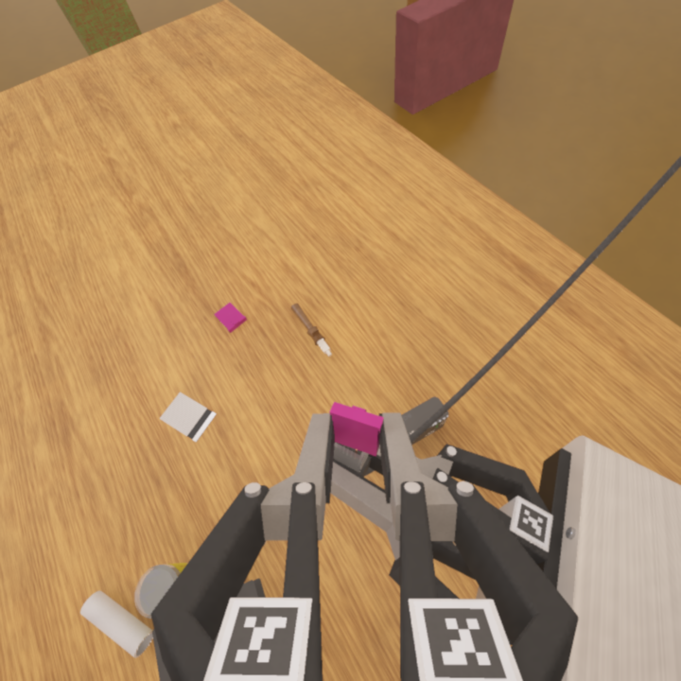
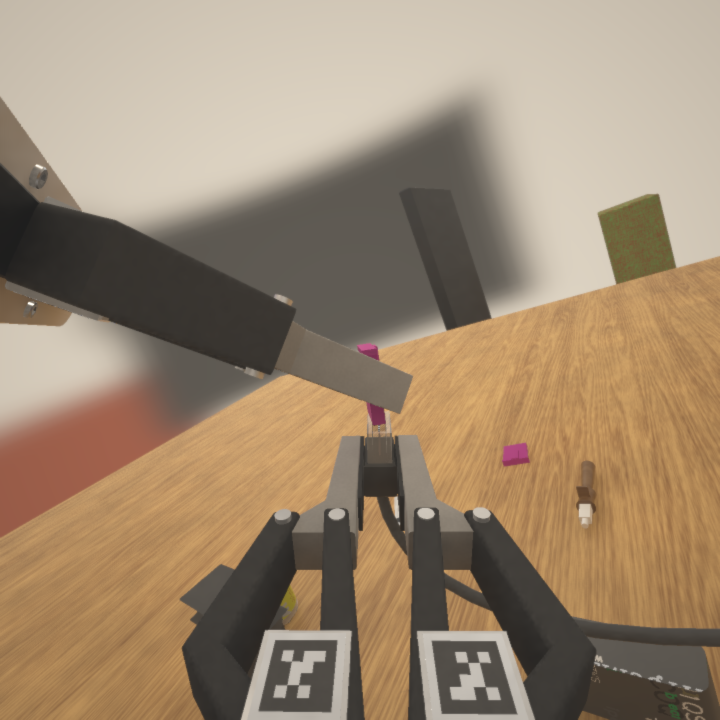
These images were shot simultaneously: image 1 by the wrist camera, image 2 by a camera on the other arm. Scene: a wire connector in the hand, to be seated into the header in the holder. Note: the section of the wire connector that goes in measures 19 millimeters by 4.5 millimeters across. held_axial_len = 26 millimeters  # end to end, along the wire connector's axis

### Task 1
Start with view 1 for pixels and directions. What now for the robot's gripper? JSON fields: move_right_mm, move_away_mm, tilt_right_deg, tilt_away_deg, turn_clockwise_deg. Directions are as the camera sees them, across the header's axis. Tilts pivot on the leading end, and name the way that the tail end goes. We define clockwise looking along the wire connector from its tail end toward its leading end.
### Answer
{"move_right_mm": -6.3, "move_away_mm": 3.0, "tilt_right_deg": 6, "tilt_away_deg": 5, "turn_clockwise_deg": 7}

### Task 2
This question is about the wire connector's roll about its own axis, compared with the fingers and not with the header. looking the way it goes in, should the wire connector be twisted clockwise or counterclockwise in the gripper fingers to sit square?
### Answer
counterclockwise
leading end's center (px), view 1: (356, 444)
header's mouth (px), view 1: (343, 440)
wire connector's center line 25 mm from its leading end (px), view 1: (356, 416)
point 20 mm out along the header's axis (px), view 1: (346, 415)
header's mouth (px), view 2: (378, 421)
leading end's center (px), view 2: (376, 417)
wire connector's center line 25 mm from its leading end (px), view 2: (366, 349)
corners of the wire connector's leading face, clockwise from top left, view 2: (367, 412), (379, 410), (386, 424), (373, 426)
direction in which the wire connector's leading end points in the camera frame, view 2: [0.14, 0.98, 0.13]
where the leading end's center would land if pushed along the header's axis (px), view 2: (376, 428)
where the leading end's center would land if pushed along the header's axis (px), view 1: (356, 449)

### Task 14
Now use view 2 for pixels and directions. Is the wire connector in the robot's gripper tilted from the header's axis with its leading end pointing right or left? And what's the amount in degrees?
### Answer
right, 6.5°

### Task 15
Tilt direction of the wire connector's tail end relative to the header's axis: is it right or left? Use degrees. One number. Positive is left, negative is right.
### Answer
6.5

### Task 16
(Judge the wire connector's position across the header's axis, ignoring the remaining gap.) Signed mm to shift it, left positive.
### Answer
-0.9 mm

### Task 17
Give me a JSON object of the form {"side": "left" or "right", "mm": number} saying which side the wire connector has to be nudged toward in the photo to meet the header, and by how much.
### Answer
{"side": "right", "mm": 0.9}
